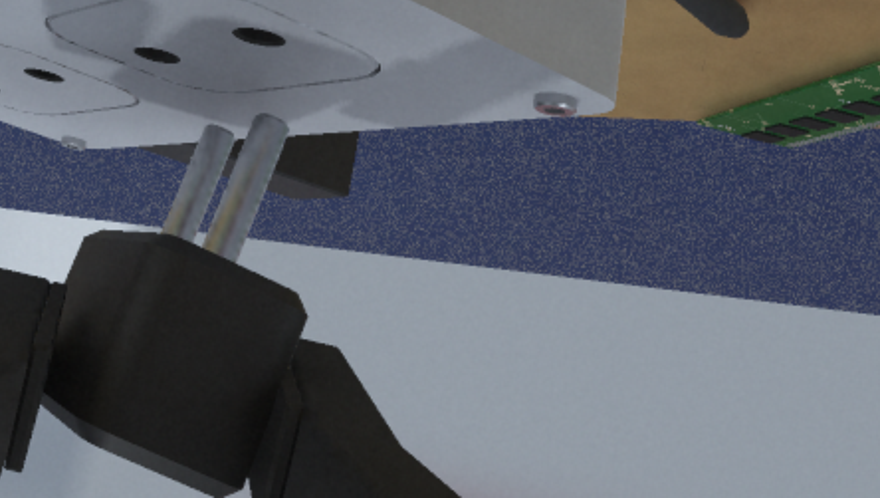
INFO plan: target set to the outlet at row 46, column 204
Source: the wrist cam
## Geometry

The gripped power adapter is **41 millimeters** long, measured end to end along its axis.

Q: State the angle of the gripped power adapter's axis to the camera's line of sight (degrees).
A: 78 degrees
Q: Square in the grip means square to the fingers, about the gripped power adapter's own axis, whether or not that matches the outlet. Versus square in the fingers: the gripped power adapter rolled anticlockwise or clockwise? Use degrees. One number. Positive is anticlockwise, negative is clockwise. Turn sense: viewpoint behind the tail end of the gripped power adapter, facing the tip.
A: -13
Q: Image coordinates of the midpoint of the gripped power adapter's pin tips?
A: (246, 124)
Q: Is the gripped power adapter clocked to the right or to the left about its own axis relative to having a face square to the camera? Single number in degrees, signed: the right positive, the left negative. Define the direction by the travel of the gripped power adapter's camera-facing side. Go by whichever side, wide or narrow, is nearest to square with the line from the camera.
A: 17
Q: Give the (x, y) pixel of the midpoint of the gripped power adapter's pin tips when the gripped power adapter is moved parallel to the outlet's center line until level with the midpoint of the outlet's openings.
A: (250, 100)
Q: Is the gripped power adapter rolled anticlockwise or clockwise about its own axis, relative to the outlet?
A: Anticlockwise
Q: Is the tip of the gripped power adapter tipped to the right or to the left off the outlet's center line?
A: Right
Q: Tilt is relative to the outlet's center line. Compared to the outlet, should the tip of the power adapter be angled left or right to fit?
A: Left.
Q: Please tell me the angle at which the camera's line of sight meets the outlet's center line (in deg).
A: 74 degrees
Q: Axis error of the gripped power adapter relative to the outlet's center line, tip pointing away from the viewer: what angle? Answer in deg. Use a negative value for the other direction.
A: -1
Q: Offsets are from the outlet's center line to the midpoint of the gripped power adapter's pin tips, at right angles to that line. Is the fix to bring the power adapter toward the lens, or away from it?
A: Toward the lens, 19 mm.
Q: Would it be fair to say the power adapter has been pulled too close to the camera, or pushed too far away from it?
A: pushed
